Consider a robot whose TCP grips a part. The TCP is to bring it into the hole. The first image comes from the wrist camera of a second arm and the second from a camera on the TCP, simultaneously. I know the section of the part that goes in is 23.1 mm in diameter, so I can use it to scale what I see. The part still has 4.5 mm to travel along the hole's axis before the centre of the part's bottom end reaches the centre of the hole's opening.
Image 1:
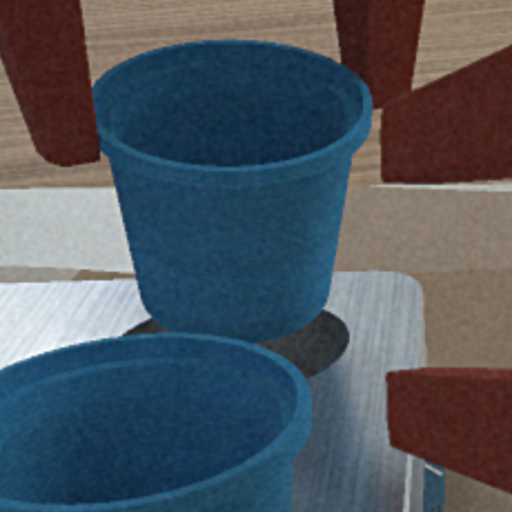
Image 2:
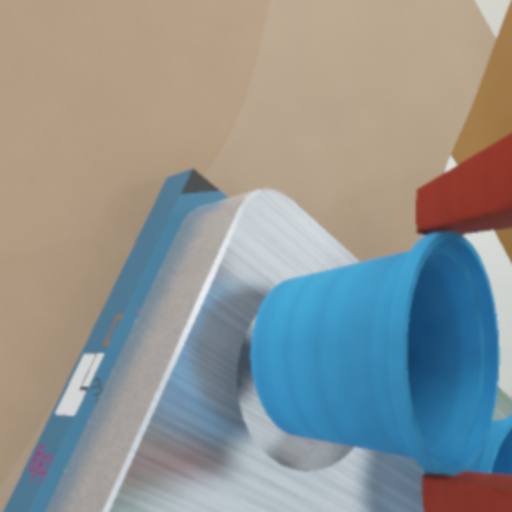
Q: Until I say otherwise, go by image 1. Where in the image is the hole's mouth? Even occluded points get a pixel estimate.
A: (228, 344)
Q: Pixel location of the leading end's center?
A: (235, 287)
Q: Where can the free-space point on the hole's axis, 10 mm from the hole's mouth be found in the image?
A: (219, 265)
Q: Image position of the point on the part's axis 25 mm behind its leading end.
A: (229, 99)
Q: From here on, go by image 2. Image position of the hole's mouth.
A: (313, 380)
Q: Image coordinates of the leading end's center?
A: (301, 357)
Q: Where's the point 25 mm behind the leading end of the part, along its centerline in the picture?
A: (458, 354)
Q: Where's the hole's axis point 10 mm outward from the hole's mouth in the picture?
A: (357, 380)
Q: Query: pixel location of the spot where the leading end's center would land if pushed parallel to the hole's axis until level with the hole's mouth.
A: (282, 358)
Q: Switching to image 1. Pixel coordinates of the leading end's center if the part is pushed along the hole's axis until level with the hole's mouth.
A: (238, 321)
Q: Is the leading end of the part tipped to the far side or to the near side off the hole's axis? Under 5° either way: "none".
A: far side
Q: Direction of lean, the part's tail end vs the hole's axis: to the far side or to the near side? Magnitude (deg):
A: near side, 14°
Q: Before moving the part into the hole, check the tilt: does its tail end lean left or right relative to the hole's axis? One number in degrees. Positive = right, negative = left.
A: 4
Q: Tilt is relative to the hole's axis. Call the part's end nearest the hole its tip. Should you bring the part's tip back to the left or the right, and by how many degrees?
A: The right, 4°
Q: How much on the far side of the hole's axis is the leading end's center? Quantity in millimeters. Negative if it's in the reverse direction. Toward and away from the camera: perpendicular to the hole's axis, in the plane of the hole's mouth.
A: 6.8
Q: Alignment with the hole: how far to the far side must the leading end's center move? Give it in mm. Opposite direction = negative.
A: -6.8
